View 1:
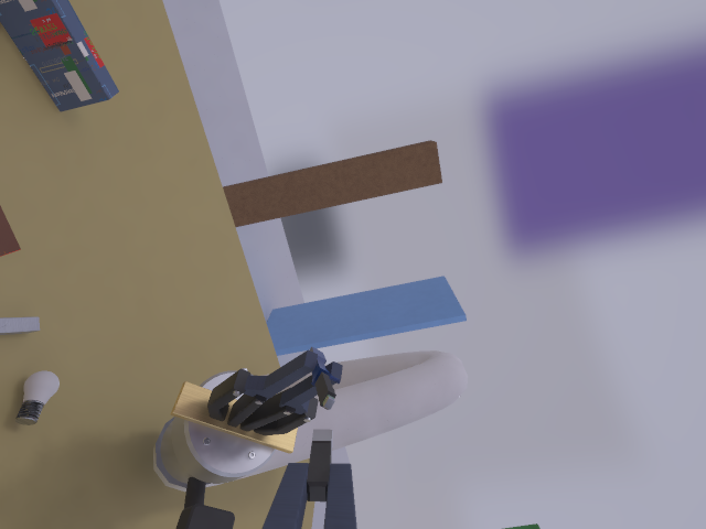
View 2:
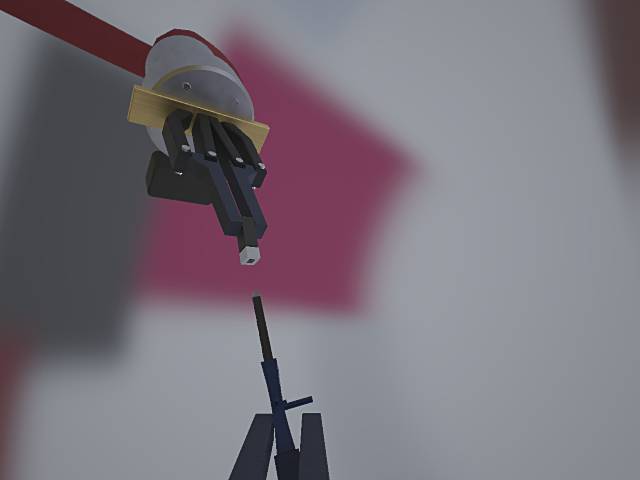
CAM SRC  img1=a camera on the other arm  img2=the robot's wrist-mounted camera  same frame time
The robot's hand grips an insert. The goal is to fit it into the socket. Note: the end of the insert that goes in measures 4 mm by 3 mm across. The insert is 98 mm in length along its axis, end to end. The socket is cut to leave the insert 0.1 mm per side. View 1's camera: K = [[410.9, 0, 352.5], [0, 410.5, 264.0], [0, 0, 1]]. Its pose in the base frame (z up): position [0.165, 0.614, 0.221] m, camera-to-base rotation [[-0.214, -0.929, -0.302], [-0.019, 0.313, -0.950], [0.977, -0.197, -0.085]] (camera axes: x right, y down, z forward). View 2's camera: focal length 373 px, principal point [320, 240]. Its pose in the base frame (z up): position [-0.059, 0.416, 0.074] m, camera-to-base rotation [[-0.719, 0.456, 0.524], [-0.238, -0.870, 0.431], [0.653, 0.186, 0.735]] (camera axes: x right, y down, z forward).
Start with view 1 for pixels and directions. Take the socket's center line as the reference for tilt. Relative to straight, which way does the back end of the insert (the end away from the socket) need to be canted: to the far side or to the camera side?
Camera side

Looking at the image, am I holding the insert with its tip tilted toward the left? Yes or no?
No

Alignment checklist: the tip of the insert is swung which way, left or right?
right
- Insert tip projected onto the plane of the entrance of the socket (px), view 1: [327, 432]
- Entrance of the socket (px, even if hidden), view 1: [323, 438]
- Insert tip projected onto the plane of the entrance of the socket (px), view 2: [251, 263]
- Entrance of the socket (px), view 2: [250, 261]
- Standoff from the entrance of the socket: 15.9 mm
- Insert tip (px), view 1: [329, 404]
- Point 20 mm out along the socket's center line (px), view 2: [256, 299]
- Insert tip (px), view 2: [255, 294]

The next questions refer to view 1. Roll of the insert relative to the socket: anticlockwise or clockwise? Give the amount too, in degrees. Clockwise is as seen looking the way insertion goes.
Unclear from this view: probably between 8° anticlockwise and 37° anticlockwise. I'd look again from closer, or from another side.
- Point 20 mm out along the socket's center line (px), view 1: [326, 403]

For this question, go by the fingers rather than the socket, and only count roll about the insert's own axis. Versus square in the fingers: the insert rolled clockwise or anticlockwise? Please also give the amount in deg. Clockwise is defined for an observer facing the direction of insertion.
Unclear from this view: probably between 16° clockwise and 12° anticlockwise. I'd look again from closer, or from another side.
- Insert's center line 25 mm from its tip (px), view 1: [324, 386]

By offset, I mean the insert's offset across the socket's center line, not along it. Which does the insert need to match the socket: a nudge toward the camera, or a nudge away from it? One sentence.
It needs a nudge away from the camera.

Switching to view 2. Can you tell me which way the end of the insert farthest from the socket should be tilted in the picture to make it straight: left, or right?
Left

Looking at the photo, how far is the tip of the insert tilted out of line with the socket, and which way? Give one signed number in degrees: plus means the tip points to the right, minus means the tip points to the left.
-2°
